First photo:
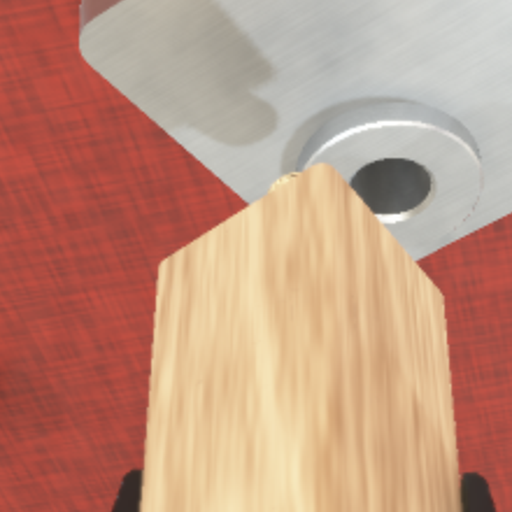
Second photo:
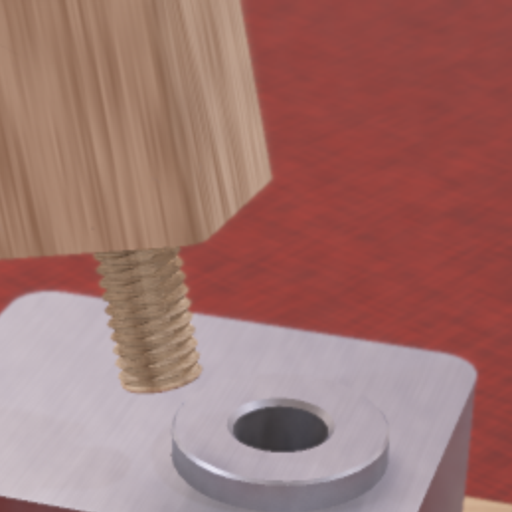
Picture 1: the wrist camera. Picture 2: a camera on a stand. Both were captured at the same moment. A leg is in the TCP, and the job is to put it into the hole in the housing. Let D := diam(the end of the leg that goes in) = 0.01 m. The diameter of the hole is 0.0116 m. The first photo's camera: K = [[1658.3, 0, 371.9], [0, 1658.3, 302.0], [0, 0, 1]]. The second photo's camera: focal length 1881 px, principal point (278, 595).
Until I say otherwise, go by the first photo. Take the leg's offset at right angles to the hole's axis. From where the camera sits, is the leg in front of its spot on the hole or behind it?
in front

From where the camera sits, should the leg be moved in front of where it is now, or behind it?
behind

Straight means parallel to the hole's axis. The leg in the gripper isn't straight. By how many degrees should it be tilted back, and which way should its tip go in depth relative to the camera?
14°, tip toward the camera

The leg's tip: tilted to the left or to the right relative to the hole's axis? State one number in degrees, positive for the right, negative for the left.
1

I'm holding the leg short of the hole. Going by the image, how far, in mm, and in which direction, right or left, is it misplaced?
12.4 mm, left

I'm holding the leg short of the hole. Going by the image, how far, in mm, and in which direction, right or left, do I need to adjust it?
12.4 mm, right

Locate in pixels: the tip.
(301, 201)

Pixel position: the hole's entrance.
(390, 190)

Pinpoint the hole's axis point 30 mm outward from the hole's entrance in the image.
(411, 358)

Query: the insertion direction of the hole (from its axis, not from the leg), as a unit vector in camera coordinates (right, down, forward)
[-0.08, -0.76, 0.64]

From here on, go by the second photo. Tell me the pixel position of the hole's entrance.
(280, 424)

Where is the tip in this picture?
(161, 379)

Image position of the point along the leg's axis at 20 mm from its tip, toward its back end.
(129, 211)

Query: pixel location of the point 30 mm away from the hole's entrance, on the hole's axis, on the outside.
(287, 189)

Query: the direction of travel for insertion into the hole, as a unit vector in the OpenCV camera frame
[-0.03, 0.82, 0.58]

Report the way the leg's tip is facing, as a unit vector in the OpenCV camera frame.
[0.16, 0.89, 0.43]

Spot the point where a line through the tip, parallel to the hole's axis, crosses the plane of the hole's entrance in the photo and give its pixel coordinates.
(162, 434)

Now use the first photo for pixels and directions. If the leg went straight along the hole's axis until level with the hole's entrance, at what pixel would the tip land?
(298, 162)
